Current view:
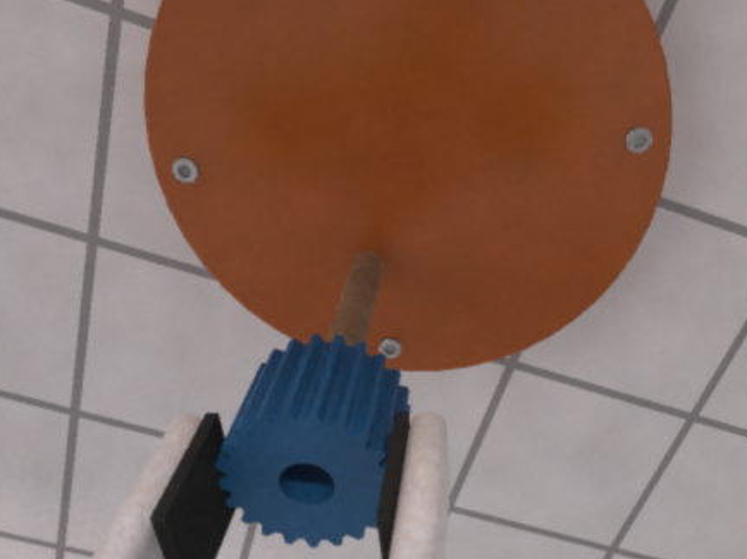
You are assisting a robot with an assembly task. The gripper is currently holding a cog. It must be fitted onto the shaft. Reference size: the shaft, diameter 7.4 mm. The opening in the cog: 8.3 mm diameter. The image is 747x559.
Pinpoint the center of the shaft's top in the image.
[343, 352]
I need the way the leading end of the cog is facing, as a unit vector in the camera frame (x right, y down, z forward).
[0.01, -0.53, 0.85]
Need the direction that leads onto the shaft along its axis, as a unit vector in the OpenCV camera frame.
[-0.01, -0.50, 0.87]
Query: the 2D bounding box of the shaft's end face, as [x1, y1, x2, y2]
[331, 342, 354, 362]
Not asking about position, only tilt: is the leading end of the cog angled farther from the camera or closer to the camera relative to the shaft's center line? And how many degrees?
closer, 2.5°
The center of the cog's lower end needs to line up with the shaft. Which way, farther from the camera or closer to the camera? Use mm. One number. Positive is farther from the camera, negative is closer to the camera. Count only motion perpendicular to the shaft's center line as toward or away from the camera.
0
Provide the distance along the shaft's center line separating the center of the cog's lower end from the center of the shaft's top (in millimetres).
16 mm
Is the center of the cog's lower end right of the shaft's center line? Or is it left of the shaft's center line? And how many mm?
right, 1 mm
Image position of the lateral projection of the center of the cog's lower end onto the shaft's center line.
[329, 400]
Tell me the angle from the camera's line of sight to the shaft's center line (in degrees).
32.5°
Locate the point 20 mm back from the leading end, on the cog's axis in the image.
[308, 480]
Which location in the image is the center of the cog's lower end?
[332, 400]
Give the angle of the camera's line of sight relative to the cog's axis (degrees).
38.7°
